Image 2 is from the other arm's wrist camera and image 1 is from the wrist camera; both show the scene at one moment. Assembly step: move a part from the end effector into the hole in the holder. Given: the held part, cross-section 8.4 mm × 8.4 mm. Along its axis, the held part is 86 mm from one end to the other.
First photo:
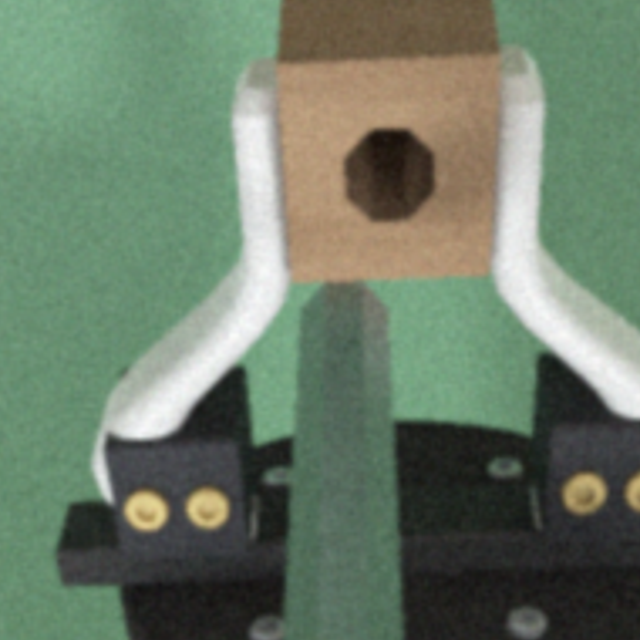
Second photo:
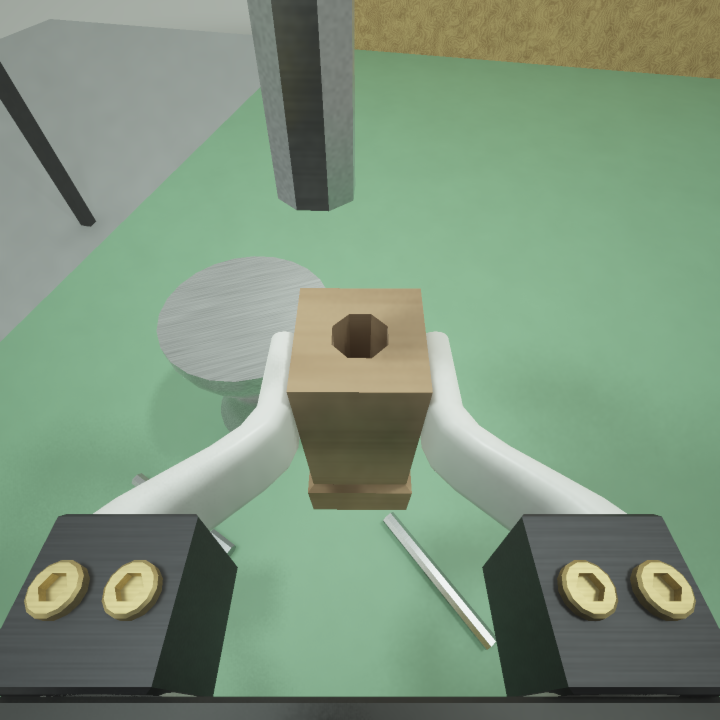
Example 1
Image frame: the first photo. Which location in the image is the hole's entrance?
x=389, y=176
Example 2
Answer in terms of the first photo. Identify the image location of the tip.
x=344, y=326
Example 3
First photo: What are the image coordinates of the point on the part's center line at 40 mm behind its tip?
x=343, y=565
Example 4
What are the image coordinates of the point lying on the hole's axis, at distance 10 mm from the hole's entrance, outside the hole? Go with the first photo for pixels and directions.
x=390, y=224
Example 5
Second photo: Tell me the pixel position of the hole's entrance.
x=360, y=335
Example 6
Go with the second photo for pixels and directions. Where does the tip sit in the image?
x=317, y=192
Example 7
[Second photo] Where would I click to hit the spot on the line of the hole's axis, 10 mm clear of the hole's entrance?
x=359, y=293
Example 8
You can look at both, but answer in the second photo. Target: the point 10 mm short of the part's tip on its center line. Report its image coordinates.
x=309, y=89
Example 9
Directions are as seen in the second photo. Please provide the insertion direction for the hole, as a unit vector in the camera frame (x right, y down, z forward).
[0.00, 0.58, 0.81]
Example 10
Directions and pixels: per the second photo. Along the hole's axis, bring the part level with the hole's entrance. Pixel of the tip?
x=331, y=339
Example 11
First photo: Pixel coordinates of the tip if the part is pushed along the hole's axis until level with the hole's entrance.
x=344, y=187
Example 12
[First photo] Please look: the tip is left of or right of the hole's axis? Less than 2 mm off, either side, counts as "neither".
Left
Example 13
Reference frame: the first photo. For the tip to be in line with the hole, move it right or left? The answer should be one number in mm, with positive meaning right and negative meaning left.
4.8
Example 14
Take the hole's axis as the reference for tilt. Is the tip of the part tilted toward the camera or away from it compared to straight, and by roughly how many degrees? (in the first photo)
Away from the camera, 6°
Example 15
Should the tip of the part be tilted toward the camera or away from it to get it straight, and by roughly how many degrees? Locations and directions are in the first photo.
Toward the camera, 6°
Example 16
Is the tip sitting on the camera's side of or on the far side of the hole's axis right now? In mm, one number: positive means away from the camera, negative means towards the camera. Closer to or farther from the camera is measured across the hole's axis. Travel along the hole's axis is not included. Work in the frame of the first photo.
1.0
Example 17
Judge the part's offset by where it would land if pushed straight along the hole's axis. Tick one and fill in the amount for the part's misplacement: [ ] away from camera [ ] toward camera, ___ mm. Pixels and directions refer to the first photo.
Away from camera, 1.0 mm
